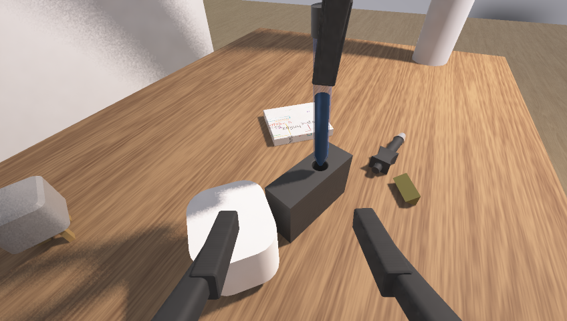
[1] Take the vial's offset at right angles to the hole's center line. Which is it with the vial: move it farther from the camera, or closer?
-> Move it farther from the camera, 5.7 mm.

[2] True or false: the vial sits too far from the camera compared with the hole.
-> False

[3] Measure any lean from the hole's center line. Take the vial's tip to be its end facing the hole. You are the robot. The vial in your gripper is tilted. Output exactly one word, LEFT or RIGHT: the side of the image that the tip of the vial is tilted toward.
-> RIGHT
